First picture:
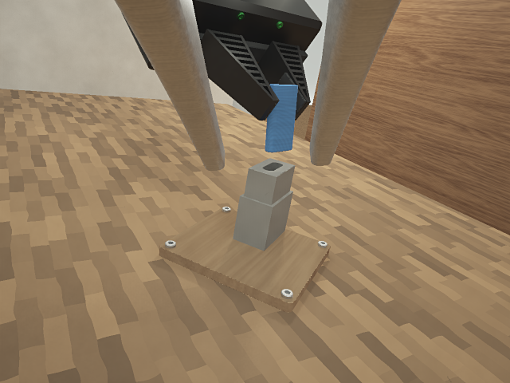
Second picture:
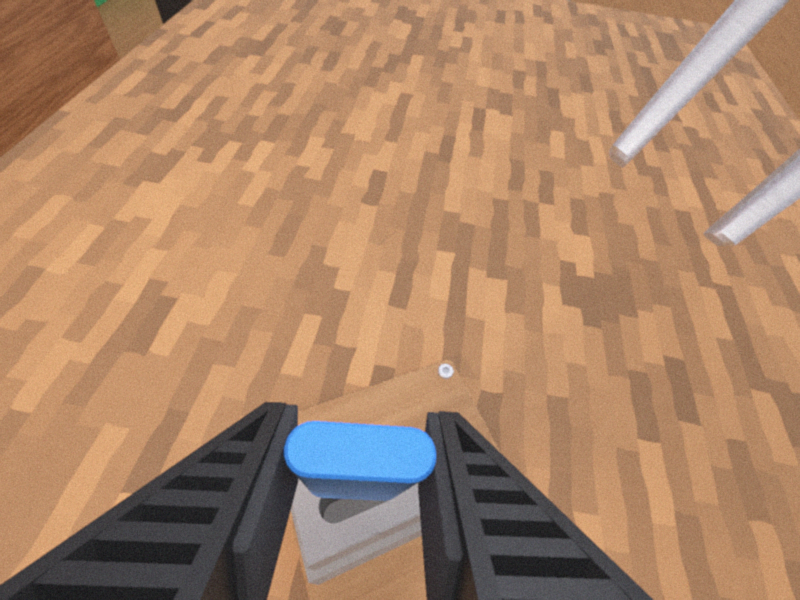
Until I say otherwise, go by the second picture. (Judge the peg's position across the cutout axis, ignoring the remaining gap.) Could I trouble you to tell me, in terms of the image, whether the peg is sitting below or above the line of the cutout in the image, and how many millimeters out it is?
Above, 0.7 mm
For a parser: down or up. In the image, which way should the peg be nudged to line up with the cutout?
down
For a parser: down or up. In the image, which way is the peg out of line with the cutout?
up
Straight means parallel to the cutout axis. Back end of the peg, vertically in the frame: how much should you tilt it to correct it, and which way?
6.2°, up
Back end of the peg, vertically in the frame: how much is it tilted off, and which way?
6.2°, down
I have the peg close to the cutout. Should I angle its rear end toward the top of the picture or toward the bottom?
Top
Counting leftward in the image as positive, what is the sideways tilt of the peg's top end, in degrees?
-2.2°
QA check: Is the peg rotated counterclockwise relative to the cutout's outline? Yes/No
No
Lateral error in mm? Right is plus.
-1.8 mm
